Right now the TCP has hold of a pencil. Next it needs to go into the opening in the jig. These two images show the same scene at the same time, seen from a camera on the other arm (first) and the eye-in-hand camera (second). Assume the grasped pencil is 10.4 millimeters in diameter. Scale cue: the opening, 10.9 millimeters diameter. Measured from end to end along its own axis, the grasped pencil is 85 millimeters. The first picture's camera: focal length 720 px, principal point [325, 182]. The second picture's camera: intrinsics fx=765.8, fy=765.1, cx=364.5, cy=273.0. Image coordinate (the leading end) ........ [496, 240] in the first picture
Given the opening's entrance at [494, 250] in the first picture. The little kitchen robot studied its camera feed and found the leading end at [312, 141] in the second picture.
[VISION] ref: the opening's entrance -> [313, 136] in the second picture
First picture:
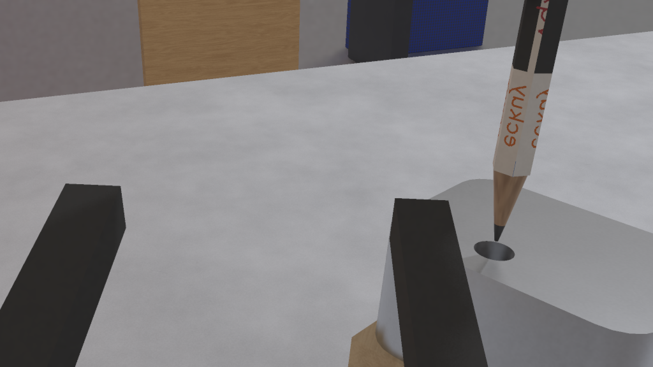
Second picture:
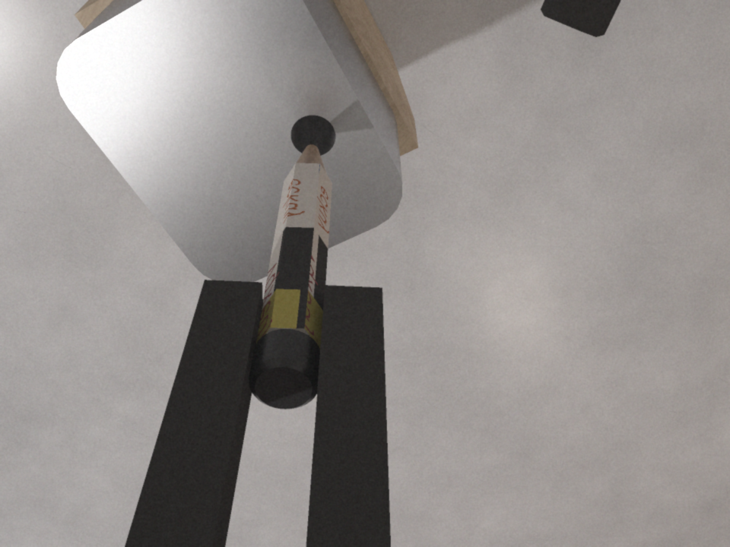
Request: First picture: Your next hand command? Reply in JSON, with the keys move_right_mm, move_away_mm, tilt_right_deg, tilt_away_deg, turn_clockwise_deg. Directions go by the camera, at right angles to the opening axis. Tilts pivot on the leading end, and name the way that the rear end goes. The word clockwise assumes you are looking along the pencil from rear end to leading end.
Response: {"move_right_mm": 0.0, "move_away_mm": 0.1, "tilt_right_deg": 0, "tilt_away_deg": 0, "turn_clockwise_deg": 0}
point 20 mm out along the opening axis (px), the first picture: [508, 182]
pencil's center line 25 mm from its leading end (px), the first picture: [514, 153]
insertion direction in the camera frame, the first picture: [-0.09, 0.91, 0.40]
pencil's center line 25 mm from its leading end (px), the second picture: [306, 191]
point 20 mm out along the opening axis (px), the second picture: [308, 174]
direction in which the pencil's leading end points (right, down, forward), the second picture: [-0.01, -0.57, 0.82]
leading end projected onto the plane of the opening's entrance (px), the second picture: [313, 135]
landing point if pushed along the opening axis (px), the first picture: [494, 250]
